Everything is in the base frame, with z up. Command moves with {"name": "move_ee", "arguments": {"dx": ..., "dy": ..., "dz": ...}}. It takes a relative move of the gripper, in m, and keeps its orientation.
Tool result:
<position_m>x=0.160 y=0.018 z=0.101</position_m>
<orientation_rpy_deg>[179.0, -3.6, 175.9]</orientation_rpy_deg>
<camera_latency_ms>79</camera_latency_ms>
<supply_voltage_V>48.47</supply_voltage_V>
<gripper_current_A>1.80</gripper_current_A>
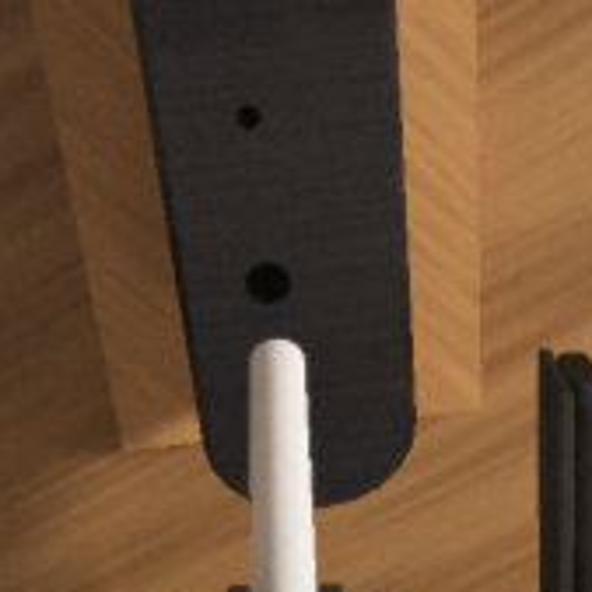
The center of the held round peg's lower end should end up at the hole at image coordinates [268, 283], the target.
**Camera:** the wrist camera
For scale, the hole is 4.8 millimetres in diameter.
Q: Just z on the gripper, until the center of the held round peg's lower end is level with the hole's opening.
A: {"name": "move_ee", "arguments": {"dx": 0.000, "dy": 0.000, "dz": -0.029}}
